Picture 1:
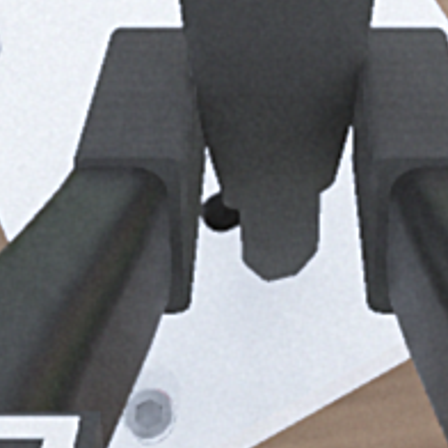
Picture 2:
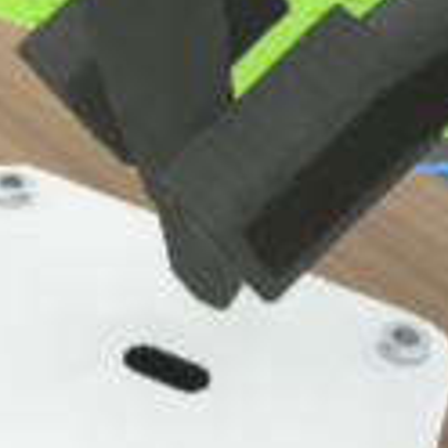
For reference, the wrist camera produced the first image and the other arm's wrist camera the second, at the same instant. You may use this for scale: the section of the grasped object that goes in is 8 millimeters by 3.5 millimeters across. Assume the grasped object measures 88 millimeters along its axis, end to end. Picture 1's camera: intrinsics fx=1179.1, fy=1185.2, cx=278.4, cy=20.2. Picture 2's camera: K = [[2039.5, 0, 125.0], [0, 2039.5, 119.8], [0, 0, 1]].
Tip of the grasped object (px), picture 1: (280, 271)
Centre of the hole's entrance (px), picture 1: (240, 203)
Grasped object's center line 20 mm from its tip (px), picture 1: (280, 144)
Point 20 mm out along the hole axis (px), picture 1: (237, 132)
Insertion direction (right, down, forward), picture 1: [-0.02, 0.46, 0.89]
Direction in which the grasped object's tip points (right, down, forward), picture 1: [0.00, 0.72, 0.69]
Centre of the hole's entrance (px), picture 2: (166, 368)
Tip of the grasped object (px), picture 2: (211, 298)
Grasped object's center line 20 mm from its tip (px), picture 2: (180, 158)
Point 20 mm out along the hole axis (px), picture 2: (189, 198)
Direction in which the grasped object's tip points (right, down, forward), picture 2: [0.17, 0.69, 0.70]
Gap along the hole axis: 2 mm
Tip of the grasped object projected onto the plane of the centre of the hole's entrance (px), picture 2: (208, 316)
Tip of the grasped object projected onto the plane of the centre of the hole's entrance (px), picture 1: (279, 277)

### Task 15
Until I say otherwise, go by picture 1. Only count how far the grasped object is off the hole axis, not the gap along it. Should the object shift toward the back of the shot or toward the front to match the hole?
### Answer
Toward the back

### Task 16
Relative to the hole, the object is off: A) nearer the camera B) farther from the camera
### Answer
A

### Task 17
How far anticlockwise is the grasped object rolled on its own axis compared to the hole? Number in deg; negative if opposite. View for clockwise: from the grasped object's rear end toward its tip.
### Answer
-13

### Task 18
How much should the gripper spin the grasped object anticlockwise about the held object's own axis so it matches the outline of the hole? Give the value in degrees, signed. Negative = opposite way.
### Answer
13

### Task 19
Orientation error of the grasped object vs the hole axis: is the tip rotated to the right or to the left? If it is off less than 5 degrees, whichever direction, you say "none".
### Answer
none

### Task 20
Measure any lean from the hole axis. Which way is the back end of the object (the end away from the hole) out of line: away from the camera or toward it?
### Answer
Away from the camera

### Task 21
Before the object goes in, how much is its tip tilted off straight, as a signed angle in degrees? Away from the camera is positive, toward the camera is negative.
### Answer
-19°

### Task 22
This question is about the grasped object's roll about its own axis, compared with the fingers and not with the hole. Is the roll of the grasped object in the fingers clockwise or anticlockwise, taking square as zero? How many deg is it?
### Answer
16 degrees anticlockwise

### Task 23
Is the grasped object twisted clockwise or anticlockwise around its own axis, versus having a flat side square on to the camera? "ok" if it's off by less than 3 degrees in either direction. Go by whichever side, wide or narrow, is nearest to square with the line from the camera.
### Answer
Anticlockwise

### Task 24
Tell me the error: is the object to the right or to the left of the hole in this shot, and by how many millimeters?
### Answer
To the right, 4 millimeters

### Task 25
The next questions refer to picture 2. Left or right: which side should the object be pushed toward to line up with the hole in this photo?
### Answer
left

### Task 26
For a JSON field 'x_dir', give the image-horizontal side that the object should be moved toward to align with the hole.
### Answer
left
